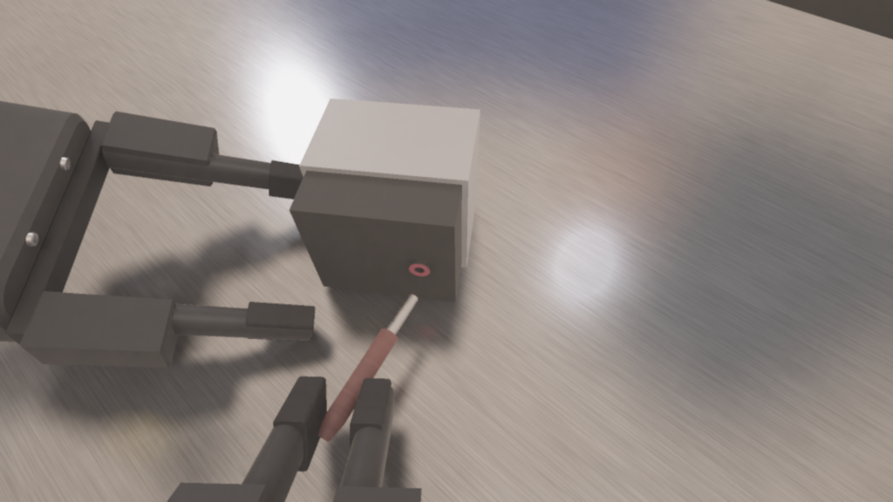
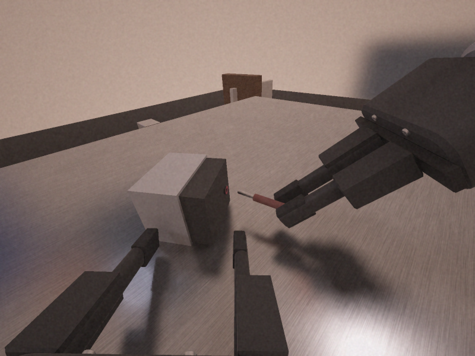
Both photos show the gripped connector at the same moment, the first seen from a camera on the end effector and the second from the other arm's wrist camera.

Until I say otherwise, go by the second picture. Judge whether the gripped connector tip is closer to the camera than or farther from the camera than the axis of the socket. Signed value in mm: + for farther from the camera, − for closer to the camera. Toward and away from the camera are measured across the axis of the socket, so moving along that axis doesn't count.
0
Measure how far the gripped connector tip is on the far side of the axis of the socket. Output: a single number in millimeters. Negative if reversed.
0
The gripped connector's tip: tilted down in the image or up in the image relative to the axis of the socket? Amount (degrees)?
12.5° up
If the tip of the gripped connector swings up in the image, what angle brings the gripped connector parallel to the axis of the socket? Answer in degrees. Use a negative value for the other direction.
-12.5
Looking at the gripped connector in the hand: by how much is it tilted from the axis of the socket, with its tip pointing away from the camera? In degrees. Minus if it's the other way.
15.0
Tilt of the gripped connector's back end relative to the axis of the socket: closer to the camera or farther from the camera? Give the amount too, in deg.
15.0° closer
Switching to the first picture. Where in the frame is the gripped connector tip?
(414, 296)
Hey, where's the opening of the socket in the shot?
(419, 270)
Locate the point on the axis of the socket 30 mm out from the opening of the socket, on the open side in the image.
(404, 338)
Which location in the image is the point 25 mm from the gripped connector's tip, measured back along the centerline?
(379, 350)
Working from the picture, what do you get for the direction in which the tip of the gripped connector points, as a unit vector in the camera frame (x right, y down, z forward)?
[0.47, -0.73, 0.50]
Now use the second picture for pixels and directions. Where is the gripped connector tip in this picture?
(238, 191)
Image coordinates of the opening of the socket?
(226, 190)
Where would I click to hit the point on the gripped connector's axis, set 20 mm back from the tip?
(256, 197)
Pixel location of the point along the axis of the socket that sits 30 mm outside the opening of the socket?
(256, 192)
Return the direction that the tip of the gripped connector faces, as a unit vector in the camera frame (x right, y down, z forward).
[-0.85, -0.26, 0.45]
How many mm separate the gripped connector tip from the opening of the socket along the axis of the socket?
12 mm
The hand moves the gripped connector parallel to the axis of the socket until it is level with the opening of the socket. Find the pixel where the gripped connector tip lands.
(226, 190)
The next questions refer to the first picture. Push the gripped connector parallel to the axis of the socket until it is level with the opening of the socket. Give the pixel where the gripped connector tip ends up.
(419, 271)
